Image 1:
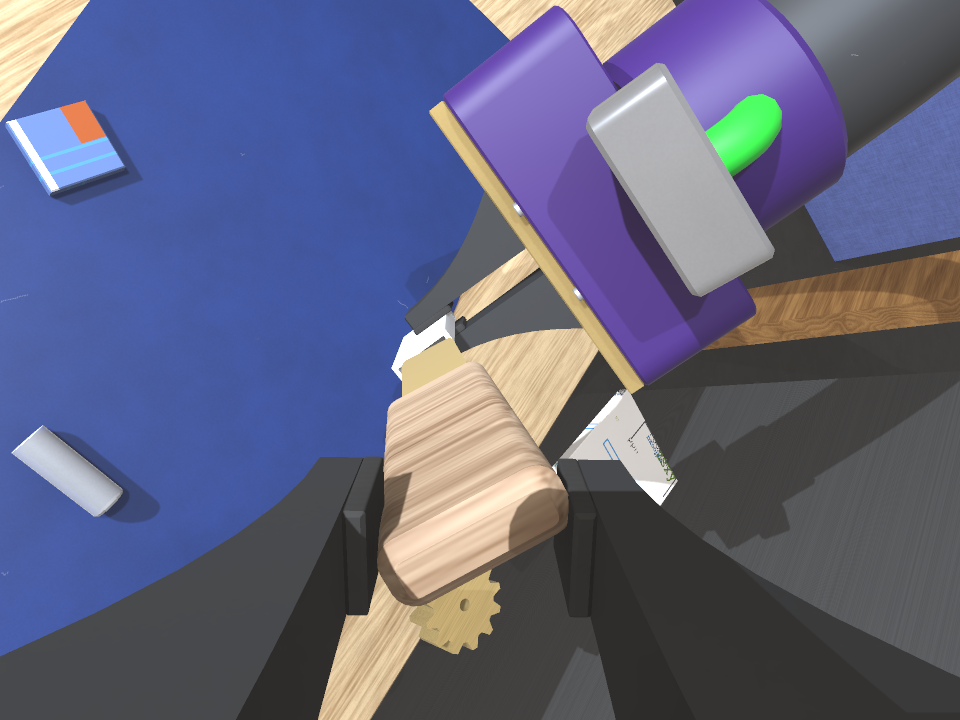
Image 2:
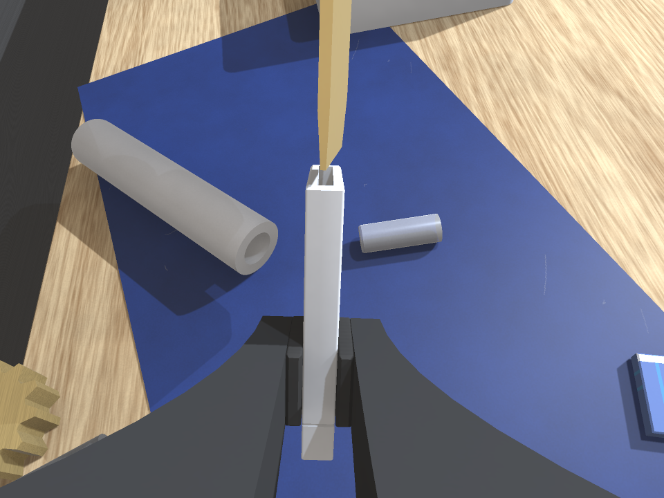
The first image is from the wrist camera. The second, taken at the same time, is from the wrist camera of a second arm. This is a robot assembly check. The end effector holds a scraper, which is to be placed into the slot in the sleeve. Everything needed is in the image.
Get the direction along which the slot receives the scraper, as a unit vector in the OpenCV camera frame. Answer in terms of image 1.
[-0.03, -0.23, 0.97]
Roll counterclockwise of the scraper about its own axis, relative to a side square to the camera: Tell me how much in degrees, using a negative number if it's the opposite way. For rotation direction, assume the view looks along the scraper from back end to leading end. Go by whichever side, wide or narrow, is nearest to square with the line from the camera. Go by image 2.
-8.8
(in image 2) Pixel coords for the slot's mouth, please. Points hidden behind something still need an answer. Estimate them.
(325,174)
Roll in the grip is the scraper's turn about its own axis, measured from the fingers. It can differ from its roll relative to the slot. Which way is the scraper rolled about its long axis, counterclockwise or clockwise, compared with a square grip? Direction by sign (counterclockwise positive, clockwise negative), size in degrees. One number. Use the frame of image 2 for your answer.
28.0
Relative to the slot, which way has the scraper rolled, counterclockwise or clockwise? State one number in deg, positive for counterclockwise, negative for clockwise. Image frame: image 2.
-9.6
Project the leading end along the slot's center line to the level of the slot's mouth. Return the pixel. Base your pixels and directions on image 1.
(427,348)
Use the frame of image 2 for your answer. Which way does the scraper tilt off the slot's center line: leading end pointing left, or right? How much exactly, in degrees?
left, 0.1°
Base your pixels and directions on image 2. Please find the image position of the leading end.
(332,157)
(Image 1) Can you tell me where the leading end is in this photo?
(427,350)
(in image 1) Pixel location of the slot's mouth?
(423,355)
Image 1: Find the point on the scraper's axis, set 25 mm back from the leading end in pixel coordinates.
(431,364)
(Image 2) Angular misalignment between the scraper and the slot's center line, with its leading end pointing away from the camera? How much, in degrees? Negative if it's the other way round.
6.1
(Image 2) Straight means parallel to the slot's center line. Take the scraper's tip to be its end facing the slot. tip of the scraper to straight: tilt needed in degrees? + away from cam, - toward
-6.1°
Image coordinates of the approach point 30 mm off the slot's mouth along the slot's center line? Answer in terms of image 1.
(417,380)
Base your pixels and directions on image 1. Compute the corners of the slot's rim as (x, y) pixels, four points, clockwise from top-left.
(397,369), (443,335), (448,341), (402,375)
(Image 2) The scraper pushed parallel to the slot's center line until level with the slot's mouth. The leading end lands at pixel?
(331,177)
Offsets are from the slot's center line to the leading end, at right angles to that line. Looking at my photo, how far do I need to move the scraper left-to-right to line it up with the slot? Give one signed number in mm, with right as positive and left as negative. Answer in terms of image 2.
-0.9 mm
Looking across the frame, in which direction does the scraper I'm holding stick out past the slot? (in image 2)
To the right.
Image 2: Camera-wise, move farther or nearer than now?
Farther
